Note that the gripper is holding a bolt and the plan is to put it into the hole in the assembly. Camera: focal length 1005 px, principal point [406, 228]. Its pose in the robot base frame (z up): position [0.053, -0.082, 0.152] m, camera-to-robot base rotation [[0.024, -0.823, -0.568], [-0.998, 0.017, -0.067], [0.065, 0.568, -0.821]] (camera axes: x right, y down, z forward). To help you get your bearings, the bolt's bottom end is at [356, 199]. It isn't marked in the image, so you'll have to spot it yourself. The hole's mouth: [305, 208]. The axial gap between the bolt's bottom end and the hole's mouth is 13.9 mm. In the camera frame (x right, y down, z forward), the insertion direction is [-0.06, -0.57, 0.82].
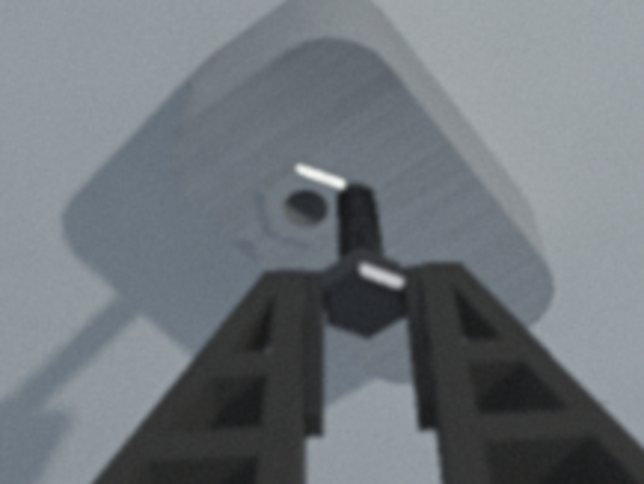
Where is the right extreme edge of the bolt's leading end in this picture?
[377, 199]
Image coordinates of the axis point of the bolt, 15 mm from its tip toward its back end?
[361, 256]
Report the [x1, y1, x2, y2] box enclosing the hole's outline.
[282, 189, 328, 227]
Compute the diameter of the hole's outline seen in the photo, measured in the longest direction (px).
46
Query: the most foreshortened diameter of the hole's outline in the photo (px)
38
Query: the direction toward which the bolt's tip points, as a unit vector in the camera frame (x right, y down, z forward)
[-0.08, -0.50, 0.86]
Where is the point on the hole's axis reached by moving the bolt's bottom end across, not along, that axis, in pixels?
[304, 261]
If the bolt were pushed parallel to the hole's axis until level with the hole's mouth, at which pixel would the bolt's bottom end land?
[354, 149]
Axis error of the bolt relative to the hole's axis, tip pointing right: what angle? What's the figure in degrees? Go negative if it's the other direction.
-1
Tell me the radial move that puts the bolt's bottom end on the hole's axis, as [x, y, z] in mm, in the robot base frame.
[-10.5, 7.6, 0.0]
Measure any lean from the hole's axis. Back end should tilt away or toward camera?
away
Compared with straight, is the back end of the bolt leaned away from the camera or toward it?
Toward the camera
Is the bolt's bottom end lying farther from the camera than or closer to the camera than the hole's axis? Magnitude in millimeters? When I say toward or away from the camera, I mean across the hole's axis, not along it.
10.6 mm closer
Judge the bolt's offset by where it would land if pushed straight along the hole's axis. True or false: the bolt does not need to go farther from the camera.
False
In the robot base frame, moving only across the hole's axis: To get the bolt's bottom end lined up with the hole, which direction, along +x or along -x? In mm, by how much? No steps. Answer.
10.5 mm -x
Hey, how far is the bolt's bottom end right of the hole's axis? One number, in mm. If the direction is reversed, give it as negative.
7.4
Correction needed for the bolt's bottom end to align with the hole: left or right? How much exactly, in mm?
7.4 mm left
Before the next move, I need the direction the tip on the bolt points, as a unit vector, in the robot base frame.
[-0.08, 0.02, -1.00]
